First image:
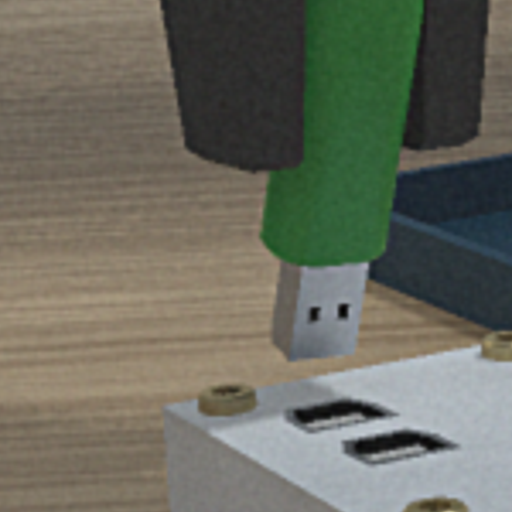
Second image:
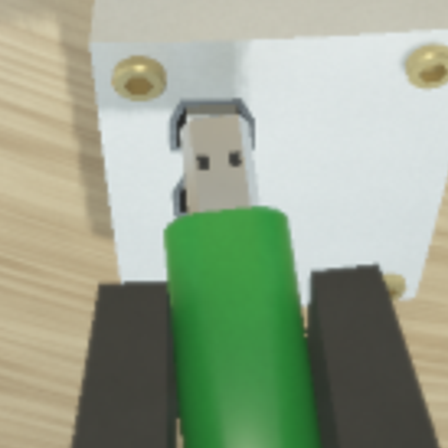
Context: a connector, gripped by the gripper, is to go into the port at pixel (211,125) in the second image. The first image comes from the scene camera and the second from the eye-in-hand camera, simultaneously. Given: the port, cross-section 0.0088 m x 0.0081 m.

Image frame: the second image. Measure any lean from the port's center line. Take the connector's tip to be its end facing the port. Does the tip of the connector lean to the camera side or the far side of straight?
It leans to the camera side, by 16°.
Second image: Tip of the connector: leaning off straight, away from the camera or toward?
Toward
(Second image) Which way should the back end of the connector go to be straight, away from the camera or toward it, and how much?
Toward the camera, 16 degrees.
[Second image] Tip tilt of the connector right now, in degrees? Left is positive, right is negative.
+5°
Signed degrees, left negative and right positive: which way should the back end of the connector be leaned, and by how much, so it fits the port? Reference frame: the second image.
-5°
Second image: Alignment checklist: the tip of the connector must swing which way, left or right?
right
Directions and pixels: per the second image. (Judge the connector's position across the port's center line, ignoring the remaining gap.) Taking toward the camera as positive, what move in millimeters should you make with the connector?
-7 mm
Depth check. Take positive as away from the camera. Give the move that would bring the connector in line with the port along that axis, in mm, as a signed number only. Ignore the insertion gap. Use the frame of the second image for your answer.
+7
